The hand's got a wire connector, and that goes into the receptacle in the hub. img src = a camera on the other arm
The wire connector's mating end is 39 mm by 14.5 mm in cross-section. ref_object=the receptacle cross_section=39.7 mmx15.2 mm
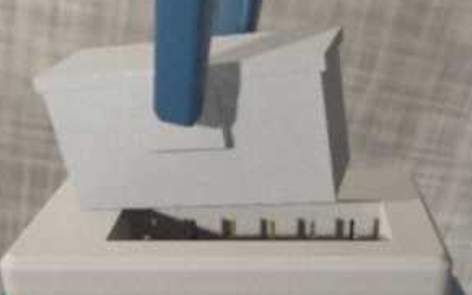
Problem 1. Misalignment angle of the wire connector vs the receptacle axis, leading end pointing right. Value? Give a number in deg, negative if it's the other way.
8.2
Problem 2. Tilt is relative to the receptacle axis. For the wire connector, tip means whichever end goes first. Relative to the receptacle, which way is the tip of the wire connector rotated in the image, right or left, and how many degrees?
Right, 8.2 degrees
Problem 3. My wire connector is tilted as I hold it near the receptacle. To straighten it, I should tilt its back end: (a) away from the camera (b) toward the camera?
a
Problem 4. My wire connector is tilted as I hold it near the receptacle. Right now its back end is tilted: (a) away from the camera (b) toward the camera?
b
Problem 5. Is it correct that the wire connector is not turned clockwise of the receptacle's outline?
No
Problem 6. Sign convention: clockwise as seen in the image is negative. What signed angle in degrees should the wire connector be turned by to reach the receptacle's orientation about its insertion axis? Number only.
12.6
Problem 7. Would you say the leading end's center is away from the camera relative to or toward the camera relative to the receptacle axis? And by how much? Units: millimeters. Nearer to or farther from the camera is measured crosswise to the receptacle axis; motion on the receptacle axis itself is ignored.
away, 6 mm
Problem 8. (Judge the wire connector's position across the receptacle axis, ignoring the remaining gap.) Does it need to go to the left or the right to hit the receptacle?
right
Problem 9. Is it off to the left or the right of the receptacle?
left
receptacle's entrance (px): [251, 219]
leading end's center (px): [216, 185]
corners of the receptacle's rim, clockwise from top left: [127, 199], [380, 199], [394, 241], [104, 241]
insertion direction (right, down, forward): [0.00, 0.89, 0.45]
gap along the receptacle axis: 3 mm
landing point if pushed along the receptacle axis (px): [217, 204]
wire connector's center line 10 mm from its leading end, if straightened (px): [213, 121]
